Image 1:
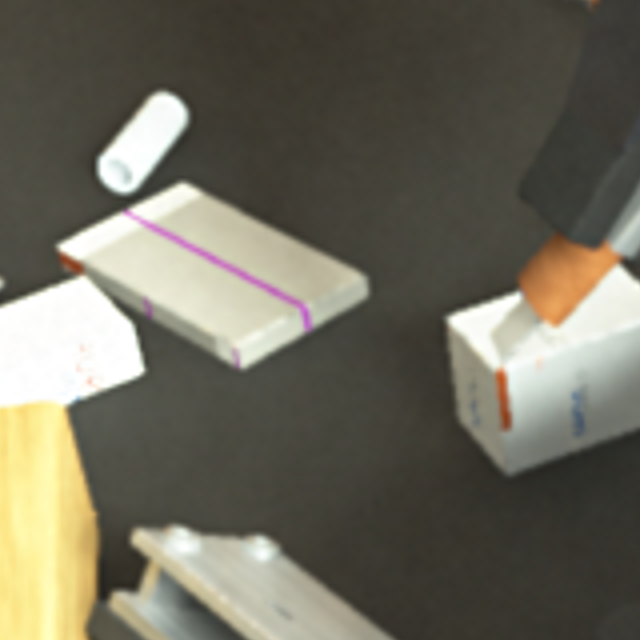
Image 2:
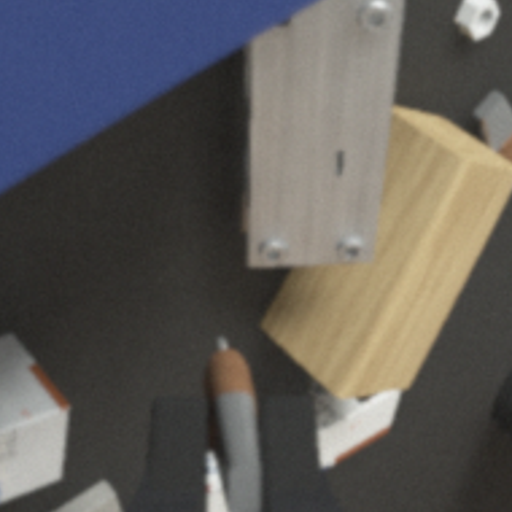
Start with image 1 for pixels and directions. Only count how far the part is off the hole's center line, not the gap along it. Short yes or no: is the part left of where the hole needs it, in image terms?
No

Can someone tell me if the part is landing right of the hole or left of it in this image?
It's landing right of it.

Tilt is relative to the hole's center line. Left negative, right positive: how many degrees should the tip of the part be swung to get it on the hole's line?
17°

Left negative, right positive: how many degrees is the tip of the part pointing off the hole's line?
-17°

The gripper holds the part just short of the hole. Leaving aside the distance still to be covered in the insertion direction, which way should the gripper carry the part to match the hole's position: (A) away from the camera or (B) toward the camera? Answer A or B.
B

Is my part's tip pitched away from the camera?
Yes.

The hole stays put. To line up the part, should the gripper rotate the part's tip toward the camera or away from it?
Rotate the tip 20° toward the camera.

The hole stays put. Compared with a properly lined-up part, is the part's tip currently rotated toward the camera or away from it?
The tip is rotated 20° away from the camera.
